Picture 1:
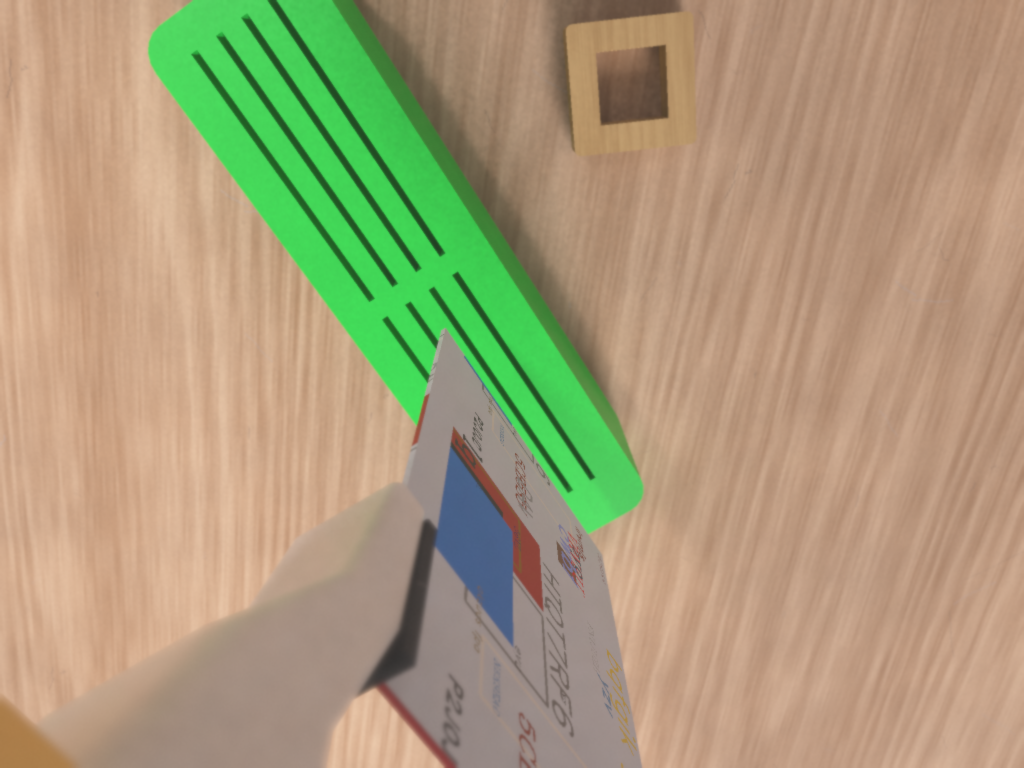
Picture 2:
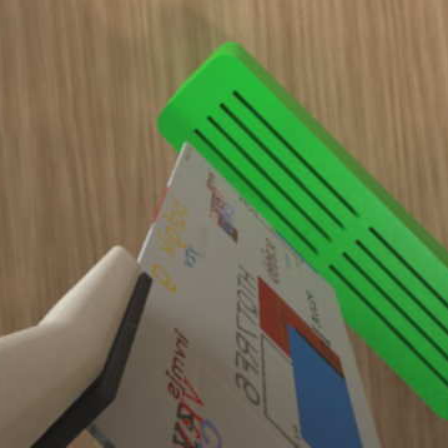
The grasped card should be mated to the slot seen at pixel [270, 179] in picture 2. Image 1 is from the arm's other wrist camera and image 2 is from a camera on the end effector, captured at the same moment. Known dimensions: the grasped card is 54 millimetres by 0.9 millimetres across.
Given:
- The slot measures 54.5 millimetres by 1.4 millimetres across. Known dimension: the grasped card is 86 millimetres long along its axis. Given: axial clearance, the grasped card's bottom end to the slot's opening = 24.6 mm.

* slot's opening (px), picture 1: [504, 395]
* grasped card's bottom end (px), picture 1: [526, 448]
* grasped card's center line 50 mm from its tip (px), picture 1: [533, 618]
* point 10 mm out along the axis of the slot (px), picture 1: [505, 413]
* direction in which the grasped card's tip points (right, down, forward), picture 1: [-0.01, -0.36, 0.93]
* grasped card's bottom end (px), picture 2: [258, 215]
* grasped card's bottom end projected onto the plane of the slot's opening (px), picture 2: [258, 179]
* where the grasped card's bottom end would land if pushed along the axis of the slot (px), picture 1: [521, 398]

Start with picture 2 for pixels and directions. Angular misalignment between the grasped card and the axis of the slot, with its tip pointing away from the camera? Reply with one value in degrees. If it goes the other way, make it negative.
1

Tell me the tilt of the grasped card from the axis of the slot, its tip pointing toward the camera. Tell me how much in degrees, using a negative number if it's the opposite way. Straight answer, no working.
-1

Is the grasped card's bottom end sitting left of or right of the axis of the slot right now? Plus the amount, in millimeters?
left, 4 mm

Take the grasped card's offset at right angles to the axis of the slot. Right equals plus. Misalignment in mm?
-4 mm

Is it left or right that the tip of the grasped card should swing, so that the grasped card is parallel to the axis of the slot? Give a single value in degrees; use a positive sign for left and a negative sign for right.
-1

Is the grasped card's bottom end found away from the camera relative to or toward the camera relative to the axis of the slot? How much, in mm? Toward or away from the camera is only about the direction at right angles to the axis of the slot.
0 mm

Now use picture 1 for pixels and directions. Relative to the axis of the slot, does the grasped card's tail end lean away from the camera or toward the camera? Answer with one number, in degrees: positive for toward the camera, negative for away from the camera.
0
